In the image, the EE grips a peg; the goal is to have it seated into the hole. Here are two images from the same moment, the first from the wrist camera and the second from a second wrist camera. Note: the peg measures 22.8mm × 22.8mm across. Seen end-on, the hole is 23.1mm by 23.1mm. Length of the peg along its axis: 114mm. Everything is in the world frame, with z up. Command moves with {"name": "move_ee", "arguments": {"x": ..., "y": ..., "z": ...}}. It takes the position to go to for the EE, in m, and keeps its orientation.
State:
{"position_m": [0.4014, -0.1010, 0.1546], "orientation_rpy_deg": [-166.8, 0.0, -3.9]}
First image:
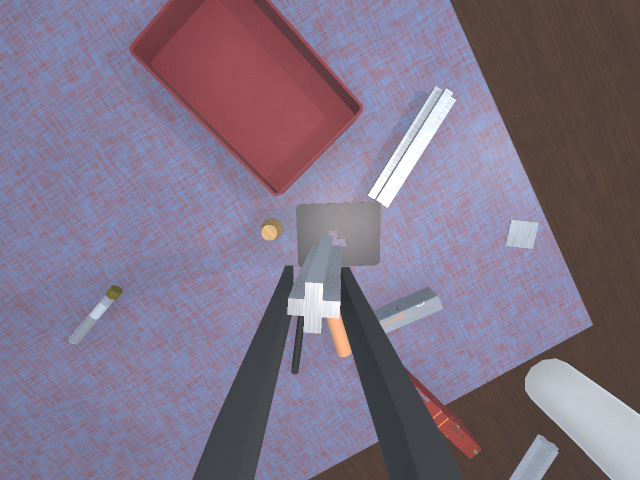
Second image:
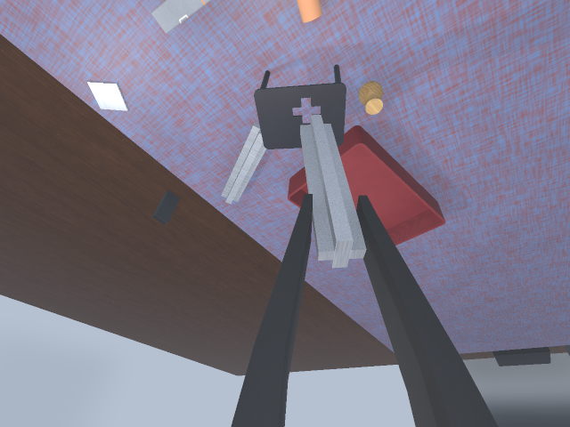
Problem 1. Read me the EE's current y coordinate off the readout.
-0.1010 m
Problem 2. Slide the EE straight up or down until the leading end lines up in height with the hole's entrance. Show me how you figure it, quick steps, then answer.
Now at [0.4014, -0.1010, 0.1546]
Move by [0.0000, 0.0000, -0.0260]
x: 0.4014 + 0.0000 = 0.4014
y: -0.1010 + 0.0000 = -0.1010
z: 0.1546 - 0.0260 = 0.1286
So: {"name": "move_ee", "arguments": {"x": 0.4014, "y": -0.1010, "z": 0.1286}}
